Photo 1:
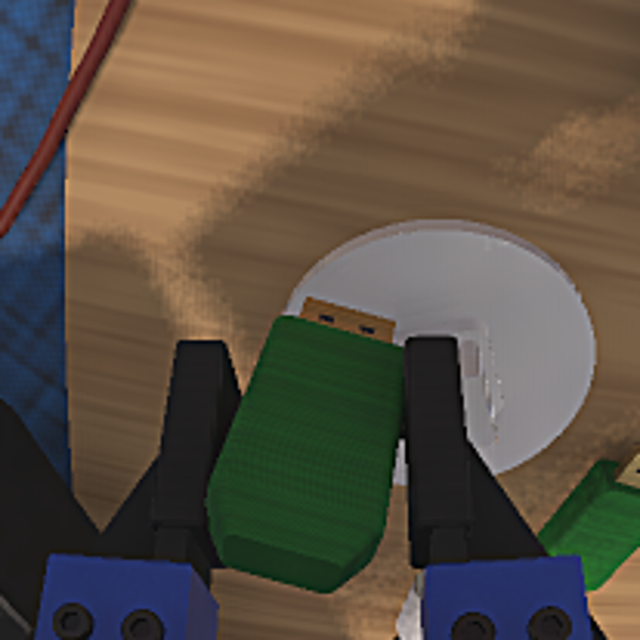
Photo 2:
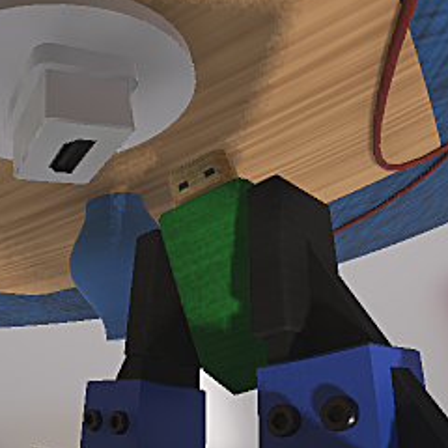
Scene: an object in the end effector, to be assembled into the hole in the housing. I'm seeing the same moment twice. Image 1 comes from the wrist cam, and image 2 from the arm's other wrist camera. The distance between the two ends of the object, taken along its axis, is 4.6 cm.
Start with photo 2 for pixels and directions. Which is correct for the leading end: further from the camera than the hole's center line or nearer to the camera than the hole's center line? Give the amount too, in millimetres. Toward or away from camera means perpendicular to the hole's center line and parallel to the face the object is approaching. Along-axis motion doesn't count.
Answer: further, 8 mm

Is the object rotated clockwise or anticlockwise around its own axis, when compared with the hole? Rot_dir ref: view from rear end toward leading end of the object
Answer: clockwise

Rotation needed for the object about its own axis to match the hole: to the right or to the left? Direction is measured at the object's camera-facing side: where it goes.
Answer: left

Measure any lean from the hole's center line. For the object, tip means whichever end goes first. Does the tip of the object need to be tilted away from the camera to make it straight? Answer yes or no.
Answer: no

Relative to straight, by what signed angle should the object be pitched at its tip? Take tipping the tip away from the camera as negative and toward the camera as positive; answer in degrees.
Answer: +6°

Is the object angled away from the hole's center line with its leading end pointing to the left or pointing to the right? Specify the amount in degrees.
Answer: left, 3 deg

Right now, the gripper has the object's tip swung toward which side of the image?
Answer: Left

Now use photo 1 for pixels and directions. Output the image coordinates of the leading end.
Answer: [348, 319]

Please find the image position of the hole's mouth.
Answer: [415, 426]

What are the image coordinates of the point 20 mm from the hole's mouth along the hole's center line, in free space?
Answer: [417, 512]

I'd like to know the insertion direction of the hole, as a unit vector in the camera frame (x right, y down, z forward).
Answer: [0.03, -0.45, 0.89]

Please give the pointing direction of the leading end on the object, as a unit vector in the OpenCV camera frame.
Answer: [0.14, -0.47, 0.87]

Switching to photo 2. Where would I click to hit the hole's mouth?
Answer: [69, 157]

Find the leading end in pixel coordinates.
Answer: [195, 164]

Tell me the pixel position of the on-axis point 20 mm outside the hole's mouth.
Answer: [81, 259]

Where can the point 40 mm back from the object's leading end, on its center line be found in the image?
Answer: [260, 351]

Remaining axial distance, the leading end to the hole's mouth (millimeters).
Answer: 2 mm

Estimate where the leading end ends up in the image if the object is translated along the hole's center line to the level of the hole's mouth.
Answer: [193, 155]

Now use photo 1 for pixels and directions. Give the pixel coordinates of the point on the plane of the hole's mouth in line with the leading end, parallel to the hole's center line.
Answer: [348, 312]
